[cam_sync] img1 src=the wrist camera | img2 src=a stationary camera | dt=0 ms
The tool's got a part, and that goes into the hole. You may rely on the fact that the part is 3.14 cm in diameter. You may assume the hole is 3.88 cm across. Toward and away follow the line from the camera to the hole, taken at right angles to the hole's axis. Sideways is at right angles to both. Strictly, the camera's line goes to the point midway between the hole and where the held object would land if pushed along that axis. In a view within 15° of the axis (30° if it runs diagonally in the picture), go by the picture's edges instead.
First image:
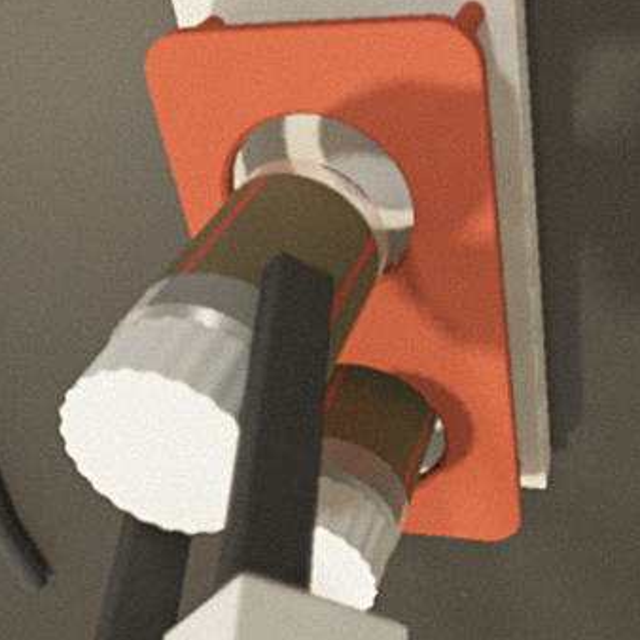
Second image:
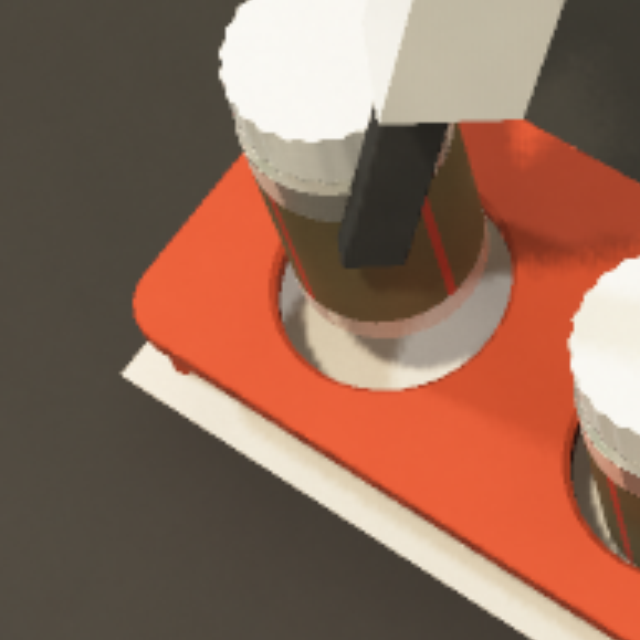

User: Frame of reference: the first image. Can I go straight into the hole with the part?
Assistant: Yes. It's lined up and straight, so slide it straight in.
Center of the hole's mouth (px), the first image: (317, 208)
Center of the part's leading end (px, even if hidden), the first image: (311, 229)
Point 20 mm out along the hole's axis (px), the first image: (281, 261)
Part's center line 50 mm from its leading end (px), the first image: (200, 395)
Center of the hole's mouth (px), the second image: (392, 277)
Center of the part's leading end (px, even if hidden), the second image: (393, 254)
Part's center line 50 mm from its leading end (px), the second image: (338, 97)
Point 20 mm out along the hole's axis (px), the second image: (371, 219)
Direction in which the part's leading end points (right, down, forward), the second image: [0.14, 0.52, 0.84]
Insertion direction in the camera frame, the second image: [0.14, 0.52, 0.84]
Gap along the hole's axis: 0.7 cm
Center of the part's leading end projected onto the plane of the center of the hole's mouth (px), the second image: (400, 274)
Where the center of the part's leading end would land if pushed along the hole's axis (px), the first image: (323, 212)
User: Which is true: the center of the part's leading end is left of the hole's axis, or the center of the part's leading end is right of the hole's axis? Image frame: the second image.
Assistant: Right
